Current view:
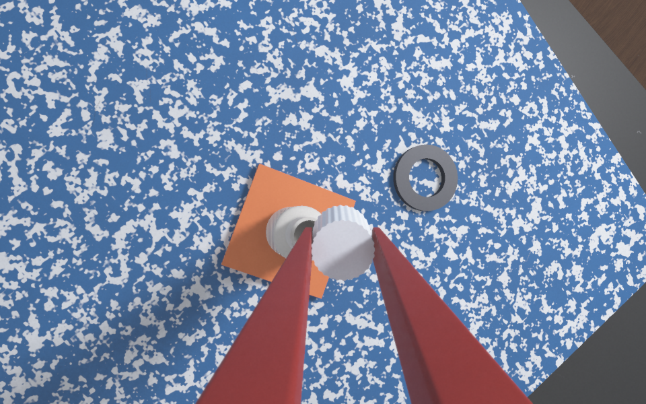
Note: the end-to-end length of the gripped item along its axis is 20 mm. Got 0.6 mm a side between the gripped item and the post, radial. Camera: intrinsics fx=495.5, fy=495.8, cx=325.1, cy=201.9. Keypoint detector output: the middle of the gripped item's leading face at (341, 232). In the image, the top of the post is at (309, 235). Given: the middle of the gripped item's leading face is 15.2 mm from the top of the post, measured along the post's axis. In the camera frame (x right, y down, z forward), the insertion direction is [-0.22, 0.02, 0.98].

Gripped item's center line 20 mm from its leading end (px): (343, 250)
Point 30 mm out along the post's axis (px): (326, 239)
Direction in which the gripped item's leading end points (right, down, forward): [0.00, -0.23, 0.97]
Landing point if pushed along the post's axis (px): (331, 231)

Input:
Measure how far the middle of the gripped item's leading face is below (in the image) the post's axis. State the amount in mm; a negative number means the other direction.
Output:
-1.7

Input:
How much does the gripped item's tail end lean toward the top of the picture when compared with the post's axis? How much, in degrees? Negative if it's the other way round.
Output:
-15
